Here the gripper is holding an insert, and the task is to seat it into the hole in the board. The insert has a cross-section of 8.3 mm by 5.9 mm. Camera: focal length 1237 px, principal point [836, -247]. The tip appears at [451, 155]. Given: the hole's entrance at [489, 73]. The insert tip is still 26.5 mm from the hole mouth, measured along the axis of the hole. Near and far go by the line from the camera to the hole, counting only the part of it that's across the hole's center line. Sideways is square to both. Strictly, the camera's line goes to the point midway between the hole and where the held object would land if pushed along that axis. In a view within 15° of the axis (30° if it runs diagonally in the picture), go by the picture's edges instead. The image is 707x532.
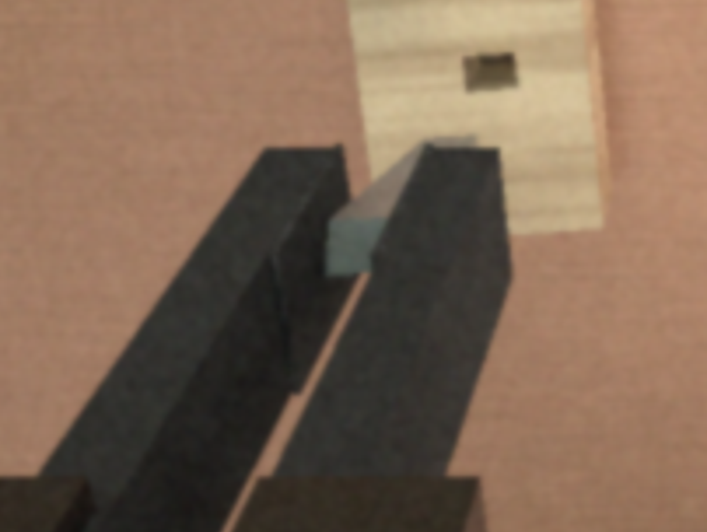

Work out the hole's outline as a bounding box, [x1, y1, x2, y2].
[460, 53, 517, 93]
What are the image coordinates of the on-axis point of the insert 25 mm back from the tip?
[421, 187]
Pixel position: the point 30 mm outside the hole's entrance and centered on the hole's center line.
[444, 160]
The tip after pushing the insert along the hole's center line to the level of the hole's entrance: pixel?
[489, 80]
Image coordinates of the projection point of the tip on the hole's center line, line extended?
[450, 148]
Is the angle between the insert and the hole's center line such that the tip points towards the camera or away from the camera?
away
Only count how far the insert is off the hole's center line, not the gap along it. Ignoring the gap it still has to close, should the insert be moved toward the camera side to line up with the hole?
Yes
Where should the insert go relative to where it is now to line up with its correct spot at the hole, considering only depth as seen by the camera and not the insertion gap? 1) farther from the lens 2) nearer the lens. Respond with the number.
2
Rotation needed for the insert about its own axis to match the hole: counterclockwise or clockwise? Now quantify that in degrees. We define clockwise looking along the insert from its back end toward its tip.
3° counterclockwise
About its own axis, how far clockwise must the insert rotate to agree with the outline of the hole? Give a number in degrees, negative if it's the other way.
-3
